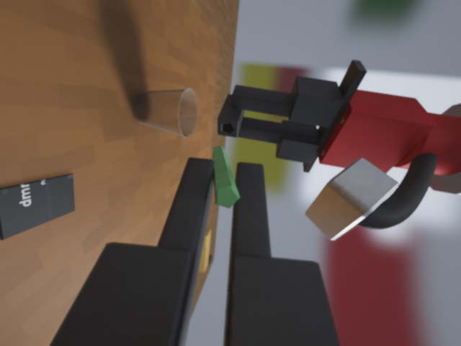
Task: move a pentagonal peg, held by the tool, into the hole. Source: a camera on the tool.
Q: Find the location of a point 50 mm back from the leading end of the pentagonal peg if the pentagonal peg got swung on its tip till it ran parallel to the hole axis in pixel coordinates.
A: (196, 213)
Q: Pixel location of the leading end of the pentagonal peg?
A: (218, 151)
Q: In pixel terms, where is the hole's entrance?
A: (227, 128)
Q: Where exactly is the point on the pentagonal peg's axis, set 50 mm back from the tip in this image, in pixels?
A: (223, 177)
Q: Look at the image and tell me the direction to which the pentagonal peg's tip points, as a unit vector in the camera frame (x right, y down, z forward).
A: [-0.10, -0.34, 0.93]
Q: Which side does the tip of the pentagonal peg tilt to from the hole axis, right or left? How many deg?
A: Left, 7°
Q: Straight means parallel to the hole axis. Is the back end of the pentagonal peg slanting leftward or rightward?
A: It slants rightward.
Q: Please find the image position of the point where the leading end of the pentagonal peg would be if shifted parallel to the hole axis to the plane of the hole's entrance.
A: (227, 127)
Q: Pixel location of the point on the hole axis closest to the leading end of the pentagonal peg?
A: (218, 153)
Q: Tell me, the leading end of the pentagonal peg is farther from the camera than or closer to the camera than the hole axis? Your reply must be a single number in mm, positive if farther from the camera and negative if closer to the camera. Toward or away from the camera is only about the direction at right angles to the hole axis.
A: -1.4
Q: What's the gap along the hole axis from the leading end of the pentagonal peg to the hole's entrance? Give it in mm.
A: 29.1 mm
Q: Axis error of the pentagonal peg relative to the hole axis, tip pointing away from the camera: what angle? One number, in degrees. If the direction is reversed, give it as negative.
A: 33
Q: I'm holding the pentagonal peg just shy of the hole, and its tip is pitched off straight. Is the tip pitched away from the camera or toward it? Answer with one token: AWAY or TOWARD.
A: AWAY
